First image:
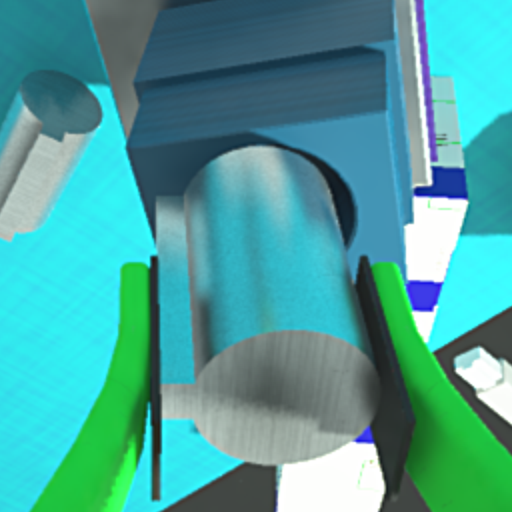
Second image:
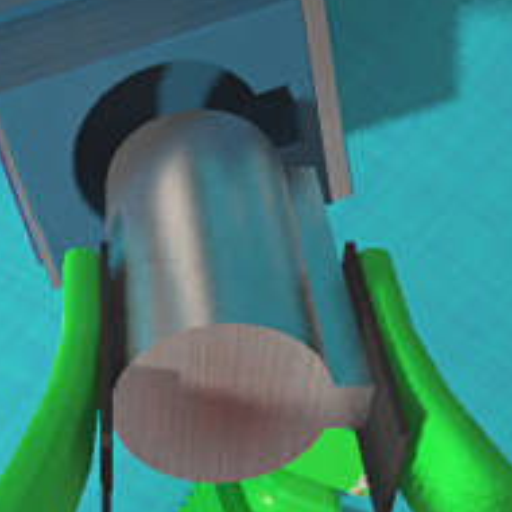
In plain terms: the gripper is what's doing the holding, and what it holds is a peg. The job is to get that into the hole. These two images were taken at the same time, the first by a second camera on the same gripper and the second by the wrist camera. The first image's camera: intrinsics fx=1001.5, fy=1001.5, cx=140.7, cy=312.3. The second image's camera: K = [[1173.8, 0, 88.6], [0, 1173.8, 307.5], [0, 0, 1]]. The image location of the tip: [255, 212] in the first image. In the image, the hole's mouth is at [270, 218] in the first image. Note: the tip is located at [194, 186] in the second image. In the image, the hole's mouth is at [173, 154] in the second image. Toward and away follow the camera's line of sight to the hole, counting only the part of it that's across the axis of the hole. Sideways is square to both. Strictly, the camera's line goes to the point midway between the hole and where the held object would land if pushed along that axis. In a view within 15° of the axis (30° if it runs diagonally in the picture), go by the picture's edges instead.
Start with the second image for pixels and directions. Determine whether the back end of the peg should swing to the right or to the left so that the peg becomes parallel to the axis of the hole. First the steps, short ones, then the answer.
Tip at [194, 186]
50 mm back along its center line: [221, 404]
If it were straight, that would be at [286, 395]
The difference has a component of 62.7 px to the left
At about 7.83 px/mm, that's 62.7 / 7.83 = 8.0 mm
Its back end leans asin(8.0 / 50) = 9° that way, so its tip points to the right
Answer: right
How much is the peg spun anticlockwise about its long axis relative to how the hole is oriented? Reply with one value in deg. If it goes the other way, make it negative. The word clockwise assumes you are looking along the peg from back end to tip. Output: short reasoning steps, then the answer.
Across its tip, its midline runs from [92, 186] to [297, 186]
Matched to the hole, that would run from [95, 208] to [297, 164]
So it's rolled about 15° clockwise
Answer: -15
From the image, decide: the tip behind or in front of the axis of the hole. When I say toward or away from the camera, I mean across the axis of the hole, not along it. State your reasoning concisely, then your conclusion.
The second image: tip at [194, 186], hole at [173, 154]
The first image: tip at [255, 212], hole at [270, 218]
Let g be the gap along the axis, d the offset away from the second image's camera, and s the offset to the right in the second image
s ≈ 1.0 mm
In the second image it looks 6.1 mm out along the axis: 0.56 g + 0.83 d = 6.1
In the first image it looks -0.9 mm out along the axis: 0.58 g - 0.75 d + 0.32 s = -0.9
Solving: g = 4.0 mm, d = 4.7 mm
Answer: behind
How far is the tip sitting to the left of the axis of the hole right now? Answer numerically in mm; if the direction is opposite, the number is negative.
-1.0
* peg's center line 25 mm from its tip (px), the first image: [268, 295]
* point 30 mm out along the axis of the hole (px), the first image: [258, 319]
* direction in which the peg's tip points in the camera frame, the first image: [0.00, -0.64, 0.77]
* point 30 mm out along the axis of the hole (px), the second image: [220, 263]
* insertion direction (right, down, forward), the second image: [-0.16, -0.61, 0.77]
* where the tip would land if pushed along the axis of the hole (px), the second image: [189, 173]
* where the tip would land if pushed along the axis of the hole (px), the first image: [257, 200]
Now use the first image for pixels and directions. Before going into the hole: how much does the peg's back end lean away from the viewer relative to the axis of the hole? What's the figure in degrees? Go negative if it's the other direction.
-1
